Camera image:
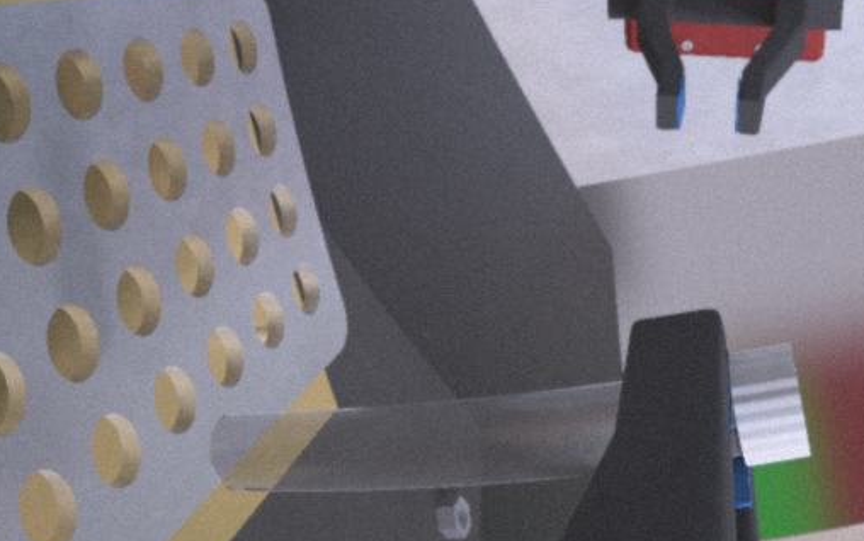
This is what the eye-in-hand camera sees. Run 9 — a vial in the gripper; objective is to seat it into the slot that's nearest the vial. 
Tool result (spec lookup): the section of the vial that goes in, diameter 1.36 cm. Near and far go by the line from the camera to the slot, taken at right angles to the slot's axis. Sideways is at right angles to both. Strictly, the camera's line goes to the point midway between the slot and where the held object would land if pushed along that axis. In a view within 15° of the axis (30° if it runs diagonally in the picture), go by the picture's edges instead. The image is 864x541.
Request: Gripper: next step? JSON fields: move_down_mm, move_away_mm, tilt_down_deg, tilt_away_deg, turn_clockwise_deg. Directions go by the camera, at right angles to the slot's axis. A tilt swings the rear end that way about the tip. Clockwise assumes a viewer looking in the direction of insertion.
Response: {"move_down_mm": 0.1, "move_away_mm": -0.1, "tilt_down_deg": 0, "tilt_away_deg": 0, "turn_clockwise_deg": 0}
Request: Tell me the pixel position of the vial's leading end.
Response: (229, 452)
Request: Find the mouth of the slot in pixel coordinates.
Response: (116, 451)
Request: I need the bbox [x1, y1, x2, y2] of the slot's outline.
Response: [91, 413, 141, 488]
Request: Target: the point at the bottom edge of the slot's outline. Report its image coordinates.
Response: (119, 488)
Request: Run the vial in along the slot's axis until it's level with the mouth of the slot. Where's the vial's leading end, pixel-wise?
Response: (117, 450)
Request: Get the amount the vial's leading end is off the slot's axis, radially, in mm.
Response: 0.1 mm
